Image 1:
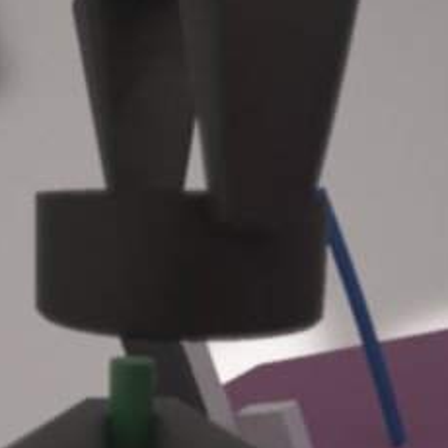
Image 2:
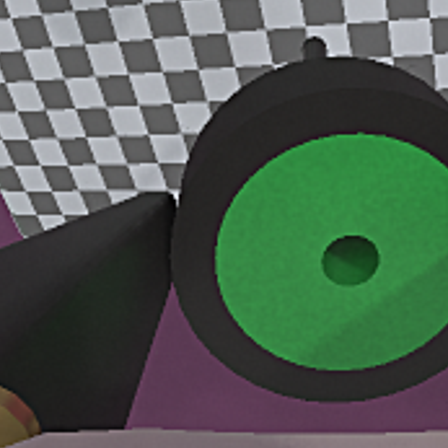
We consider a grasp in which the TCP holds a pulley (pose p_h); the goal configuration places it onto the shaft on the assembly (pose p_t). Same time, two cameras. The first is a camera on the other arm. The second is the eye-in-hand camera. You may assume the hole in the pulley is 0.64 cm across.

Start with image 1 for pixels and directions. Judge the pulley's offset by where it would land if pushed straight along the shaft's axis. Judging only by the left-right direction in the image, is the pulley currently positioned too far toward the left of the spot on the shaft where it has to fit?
No
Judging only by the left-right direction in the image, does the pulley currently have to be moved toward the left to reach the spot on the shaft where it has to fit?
Yes
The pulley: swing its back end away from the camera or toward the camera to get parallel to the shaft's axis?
Away
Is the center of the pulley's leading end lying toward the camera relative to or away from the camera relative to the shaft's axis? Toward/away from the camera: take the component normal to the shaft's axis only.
Away
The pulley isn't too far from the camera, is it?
Yes, it is.
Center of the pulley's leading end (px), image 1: [179, 311]
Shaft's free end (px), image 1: [132, 360]
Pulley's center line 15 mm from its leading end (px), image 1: [182, 202]
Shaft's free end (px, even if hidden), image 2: [336, 231]
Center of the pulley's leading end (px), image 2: [334, 204]
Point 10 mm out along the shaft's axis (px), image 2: [340, 262]
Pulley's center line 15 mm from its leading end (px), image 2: [349, 256]
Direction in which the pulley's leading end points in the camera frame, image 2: [-0.13, -0.25, 0.96]
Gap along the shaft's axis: 6.5 mm
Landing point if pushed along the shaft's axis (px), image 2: [331, 186]
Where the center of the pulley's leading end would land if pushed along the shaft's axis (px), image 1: [178, 357]
